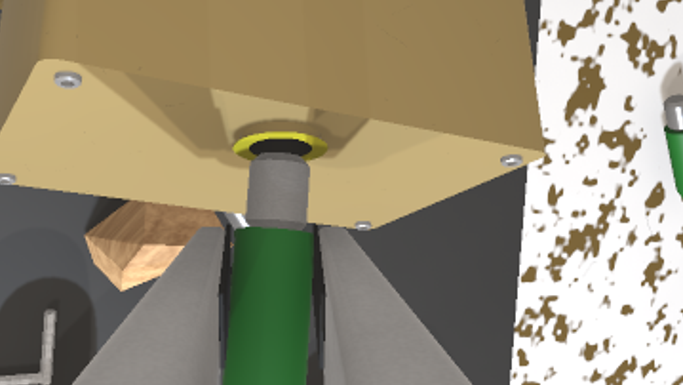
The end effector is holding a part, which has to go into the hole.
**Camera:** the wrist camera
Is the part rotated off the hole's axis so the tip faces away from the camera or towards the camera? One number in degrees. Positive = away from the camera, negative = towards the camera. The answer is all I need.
-8

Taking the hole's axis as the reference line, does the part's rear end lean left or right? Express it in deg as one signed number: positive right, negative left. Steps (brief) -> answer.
Tip at (280, 156)
30 mm back along its center line: (268, 323)
If it were straight, that would be at (281, 322)
The difference has a component of 12.9 px left
At about 5.73 px/mm, that's 12.9 / 5.73 = 2.3 mm
Its rear end leans asin(2.3 / 30) = 4° that way, so its tip points right
So: -4

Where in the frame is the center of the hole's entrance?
(280, 148)

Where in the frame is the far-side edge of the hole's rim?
(280, 159)

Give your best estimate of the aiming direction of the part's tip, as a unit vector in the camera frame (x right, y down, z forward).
[0.07, -0.96, 0.27]

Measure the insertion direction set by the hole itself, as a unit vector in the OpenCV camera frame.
[0.00, -0.91, 0.40]

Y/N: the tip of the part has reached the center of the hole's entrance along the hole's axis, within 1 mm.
Yes

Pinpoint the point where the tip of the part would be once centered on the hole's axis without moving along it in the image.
(280, 152)

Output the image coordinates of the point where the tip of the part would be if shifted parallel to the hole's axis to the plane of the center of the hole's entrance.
(280, 152)
